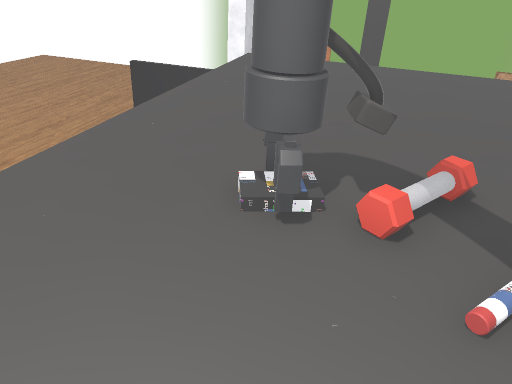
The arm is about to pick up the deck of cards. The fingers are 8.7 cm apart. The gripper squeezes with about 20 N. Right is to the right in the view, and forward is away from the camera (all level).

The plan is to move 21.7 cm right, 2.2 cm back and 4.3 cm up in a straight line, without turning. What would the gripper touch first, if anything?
The dumbbell
